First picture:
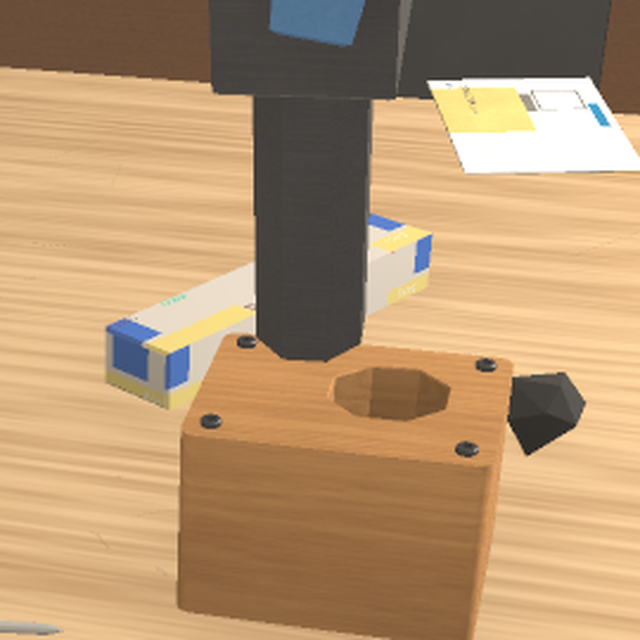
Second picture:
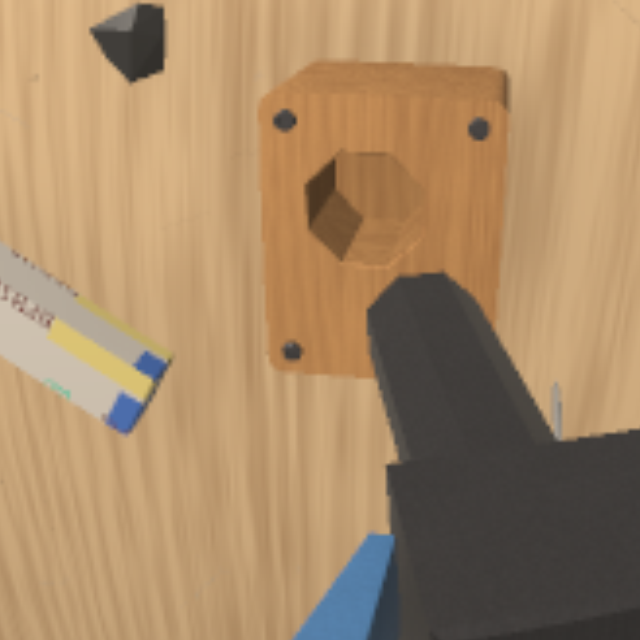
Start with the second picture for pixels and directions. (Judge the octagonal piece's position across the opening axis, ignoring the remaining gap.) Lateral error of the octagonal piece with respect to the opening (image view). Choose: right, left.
Right

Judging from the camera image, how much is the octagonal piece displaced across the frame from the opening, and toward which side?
17.5 mm toward the right

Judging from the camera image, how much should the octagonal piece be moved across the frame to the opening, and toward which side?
17.5 mm toward the left

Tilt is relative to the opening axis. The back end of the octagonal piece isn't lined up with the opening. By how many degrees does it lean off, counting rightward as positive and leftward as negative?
+15°

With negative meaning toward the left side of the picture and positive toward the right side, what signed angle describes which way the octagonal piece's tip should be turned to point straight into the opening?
+15°

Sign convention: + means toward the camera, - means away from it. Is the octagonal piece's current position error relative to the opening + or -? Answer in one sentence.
The error is -.

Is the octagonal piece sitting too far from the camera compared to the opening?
Yes

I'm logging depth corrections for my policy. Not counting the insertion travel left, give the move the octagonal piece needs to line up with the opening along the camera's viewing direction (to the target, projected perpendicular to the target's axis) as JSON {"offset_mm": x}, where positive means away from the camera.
{"offset_mm": -10.0}
